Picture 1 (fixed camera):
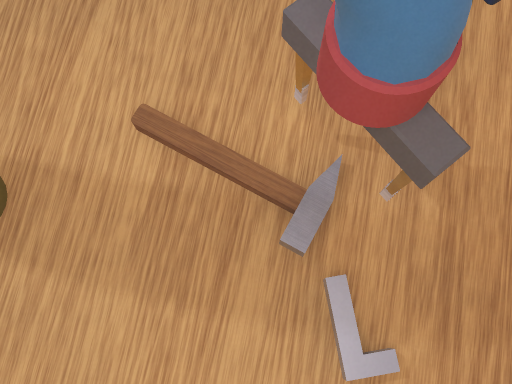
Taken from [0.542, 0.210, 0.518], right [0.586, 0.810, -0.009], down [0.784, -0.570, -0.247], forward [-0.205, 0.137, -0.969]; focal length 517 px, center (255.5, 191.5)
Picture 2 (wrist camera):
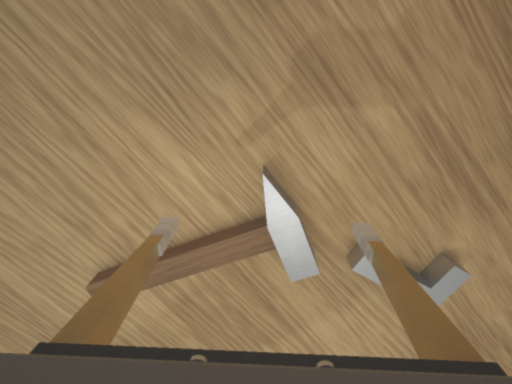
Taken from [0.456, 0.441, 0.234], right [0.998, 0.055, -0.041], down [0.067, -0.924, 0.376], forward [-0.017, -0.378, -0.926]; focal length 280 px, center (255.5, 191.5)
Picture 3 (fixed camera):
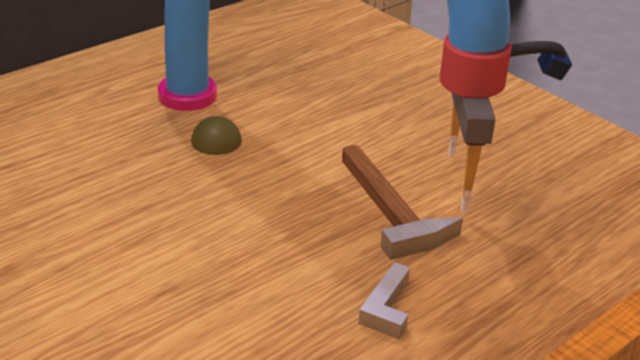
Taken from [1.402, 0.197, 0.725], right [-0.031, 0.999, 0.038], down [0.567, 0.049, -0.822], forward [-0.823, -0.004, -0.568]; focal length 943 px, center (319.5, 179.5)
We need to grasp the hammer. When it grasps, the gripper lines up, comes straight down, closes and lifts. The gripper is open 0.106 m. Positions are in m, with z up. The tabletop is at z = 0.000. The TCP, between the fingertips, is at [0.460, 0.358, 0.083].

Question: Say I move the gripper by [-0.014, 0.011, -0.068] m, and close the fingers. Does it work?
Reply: No.

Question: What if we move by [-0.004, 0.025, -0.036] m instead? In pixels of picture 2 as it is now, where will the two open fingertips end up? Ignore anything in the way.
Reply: [186, 165] and [338, 169]
